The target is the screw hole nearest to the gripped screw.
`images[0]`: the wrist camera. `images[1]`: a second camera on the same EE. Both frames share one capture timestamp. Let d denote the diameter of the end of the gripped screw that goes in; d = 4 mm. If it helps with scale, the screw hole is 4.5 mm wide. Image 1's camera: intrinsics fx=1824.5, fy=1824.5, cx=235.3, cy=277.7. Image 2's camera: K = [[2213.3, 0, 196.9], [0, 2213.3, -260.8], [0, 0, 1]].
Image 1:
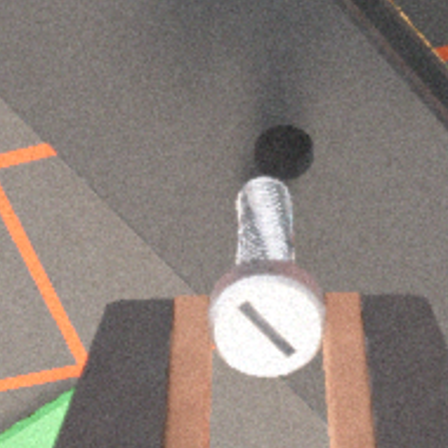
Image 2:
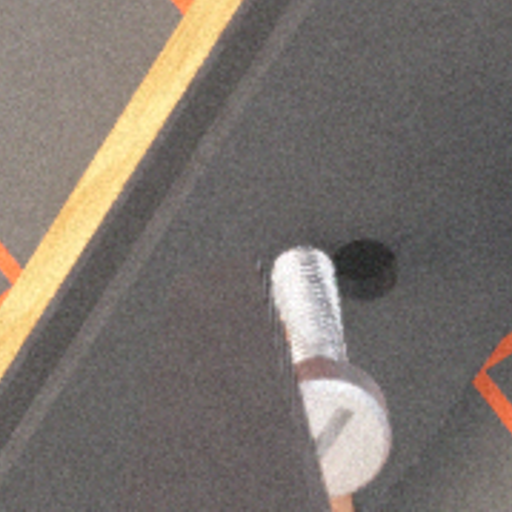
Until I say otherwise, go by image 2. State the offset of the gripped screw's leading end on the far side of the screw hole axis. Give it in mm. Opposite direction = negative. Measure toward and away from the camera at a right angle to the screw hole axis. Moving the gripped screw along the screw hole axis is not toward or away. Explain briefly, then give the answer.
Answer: Image 2: tip at (303, 272), screw hole at (364, 271)
Image 1: tip at (264, 200), screw hole at (284, 152)
Let g be the gap along the axis, d the offset away from image 2's camera, and s the offset to the right in image 2
s ≈ -3.8 mm
In image 2 it looks -0.5 mm out along the axis: 0.51 g + 0.86 d + 0.02 s = -0.5
In image 1 it looks -1.6 mm across the axis (right is positive): 0.97 d + 0.24 s = -1.6
Solving: g = 0.4 mm, d = -0.7 mm
So: -0.7
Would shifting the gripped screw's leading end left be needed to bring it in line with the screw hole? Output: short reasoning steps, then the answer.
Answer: Tip at (303, 272), screw hole at (364, 271)
Gap along the axis ≈ 0.4 mm
Pushed straight in, it lands at (302, 269)
Its miss has a component of 60.5 px left
Scale that way ≈ 15.85 px/mm
Offset = 60.5 / 15.85 = 3.8 mm
So: no
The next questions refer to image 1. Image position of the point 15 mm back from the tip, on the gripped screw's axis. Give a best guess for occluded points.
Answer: (266, 303)
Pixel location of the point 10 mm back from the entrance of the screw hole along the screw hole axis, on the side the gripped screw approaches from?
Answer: (286, 217)
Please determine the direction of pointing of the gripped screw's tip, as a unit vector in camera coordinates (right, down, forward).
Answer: [0.00, -0.49, 0.87]
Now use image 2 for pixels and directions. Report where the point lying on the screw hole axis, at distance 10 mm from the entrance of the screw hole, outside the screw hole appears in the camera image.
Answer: (378, 358)
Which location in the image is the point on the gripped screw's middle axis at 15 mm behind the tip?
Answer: (318, 409)
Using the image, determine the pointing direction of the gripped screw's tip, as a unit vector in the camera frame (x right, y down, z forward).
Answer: [-0.01, -0.28, 0.96]
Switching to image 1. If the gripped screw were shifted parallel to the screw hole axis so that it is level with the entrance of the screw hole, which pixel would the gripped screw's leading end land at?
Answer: (264, 197)
